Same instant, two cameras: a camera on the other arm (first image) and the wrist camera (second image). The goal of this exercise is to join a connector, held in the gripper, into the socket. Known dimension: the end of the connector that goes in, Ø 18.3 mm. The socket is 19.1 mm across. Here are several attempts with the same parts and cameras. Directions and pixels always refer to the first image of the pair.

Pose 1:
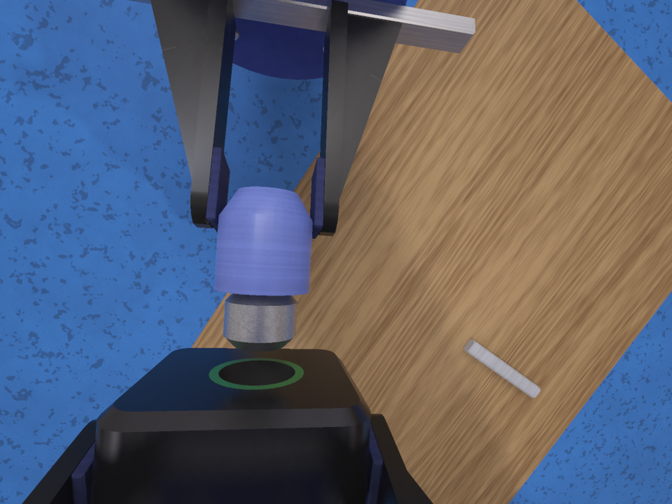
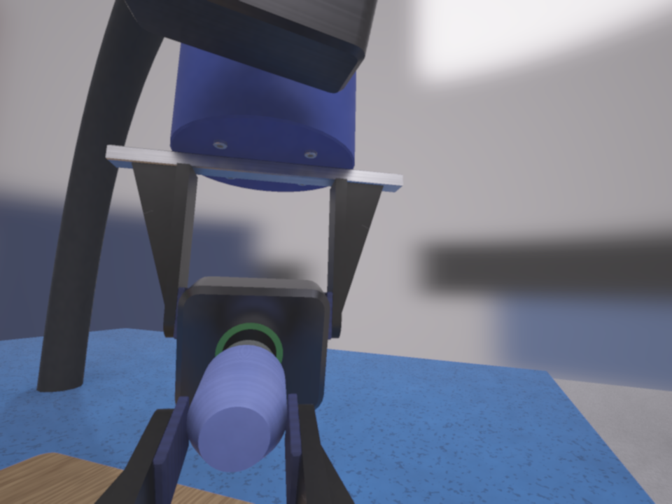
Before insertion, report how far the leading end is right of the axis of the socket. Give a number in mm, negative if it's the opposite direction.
0
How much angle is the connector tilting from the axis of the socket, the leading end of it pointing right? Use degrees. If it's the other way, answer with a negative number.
0
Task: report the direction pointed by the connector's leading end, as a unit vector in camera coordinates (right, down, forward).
[-0.05, 1.00, -0.04]

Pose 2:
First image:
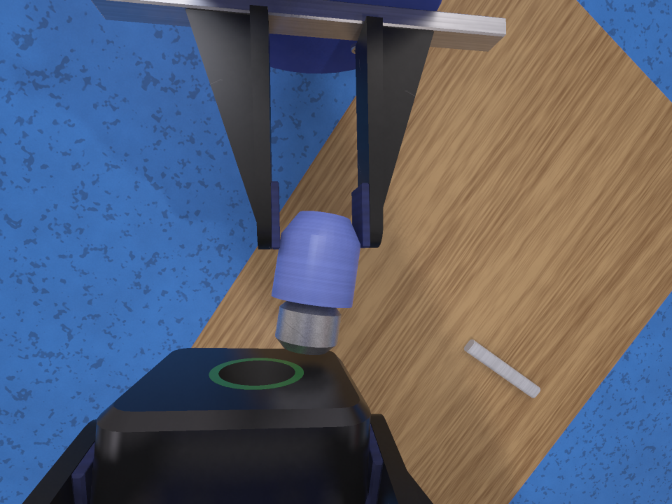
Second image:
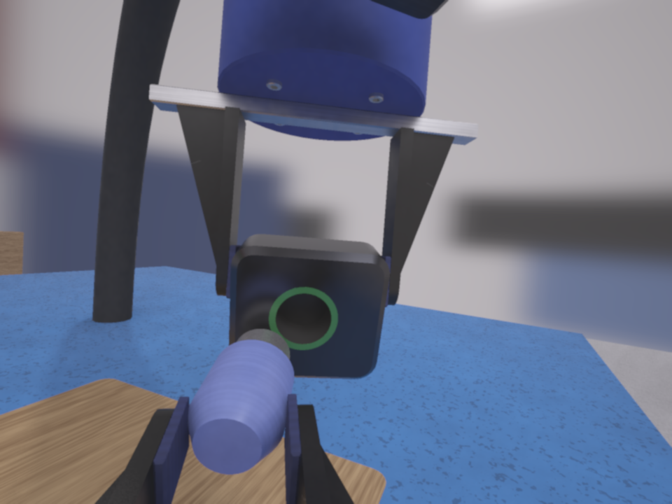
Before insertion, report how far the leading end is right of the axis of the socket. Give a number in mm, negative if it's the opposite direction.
12
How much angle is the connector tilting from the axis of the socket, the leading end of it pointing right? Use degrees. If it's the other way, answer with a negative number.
-5
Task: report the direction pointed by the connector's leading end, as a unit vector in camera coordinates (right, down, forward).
[-0.14, 0.99, -0.07]
